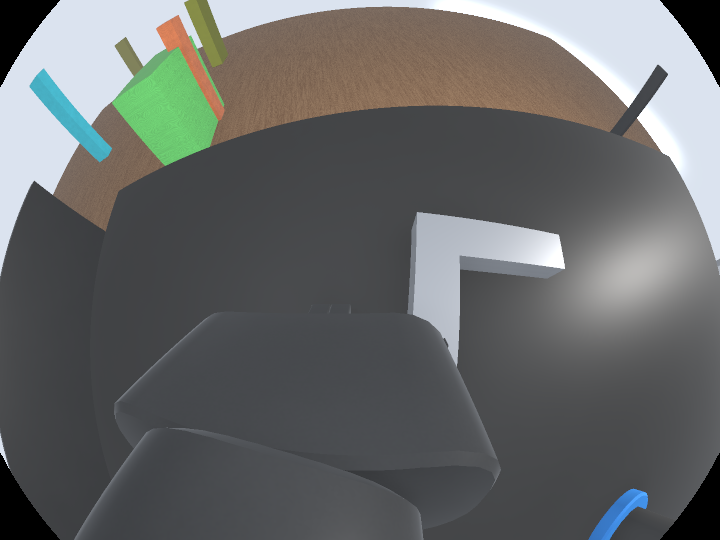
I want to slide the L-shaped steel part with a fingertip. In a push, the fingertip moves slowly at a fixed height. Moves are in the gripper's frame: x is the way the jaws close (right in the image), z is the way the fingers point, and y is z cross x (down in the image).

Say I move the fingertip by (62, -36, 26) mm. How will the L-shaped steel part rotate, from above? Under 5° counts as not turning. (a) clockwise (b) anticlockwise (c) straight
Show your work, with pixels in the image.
The push goes from (331, 309) to (429, 238).
In the image, it goes mostly right.
The center of mass is at (468, 286).
The push's line passes above the center of mass.
Pushing right, above the center of mass, turns it clockwise.
Answer: a
